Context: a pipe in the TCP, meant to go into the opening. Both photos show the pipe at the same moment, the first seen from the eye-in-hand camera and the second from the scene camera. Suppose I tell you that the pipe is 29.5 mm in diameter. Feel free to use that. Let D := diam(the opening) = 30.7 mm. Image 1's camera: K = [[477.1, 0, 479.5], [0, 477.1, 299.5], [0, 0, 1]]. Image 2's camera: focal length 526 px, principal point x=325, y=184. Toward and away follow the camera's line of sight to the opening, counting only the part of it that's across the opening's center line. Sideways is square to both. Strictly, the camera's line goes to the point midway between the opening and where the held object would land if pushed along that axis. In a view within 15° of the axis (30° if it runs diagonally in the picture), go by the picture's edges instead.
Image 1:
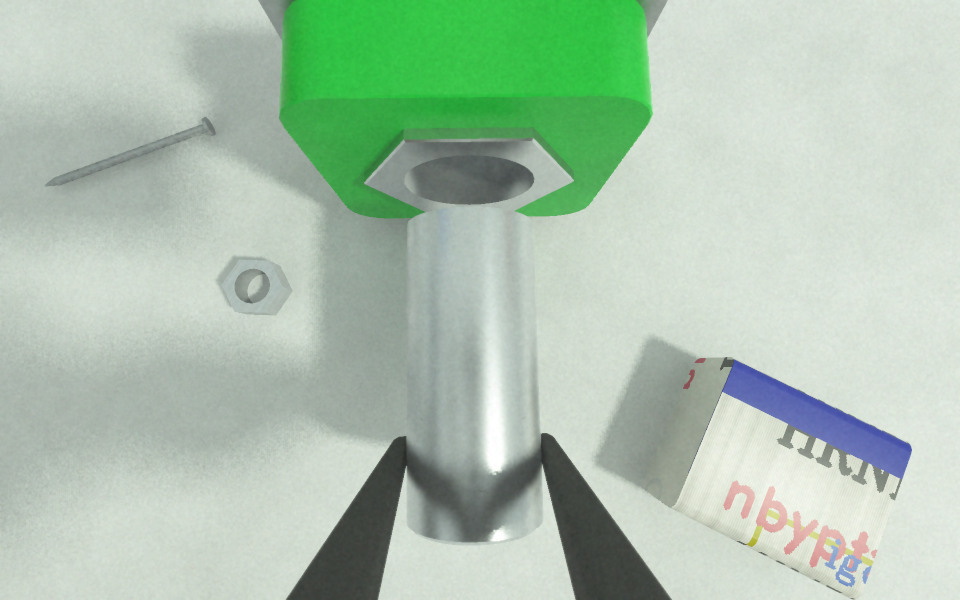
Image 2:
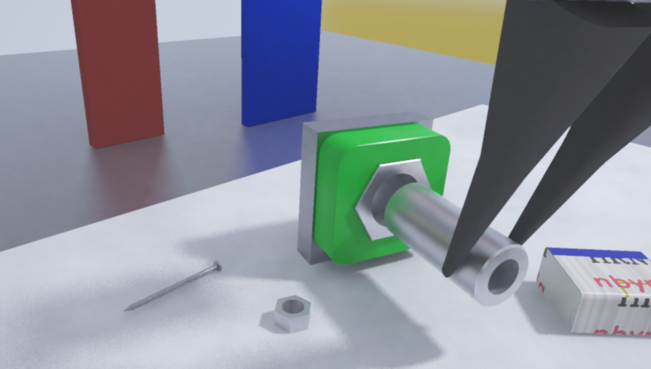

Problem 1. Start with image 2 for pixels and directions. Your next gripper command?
It's lined up and straight, so slide it straight in.
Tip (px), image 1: x=470, y=227
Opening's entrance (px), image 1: x=469, y=183
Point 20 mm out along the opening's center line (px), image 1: x=470, y=265
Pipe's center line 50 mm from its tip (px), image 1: x=473, y=446
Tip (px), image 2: x=408, y=209
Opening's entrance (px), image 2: x=396, y=200
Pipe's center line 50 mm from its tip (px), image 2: x=476, y=258
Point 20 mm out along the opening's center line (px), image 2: x=419, y=217
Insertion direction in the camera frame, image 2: [-0.47, -0.39, 0.79]
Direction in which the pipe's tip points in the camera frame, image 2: [-0.47, -0.39, 0.79]
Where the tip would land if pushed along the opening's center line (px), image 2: x=396, y=200
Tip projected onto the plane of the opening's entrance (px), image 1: x=469, y=183
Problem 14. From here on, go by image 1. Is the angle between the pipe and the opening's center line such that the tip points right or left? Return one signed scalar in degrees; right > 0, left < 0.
0
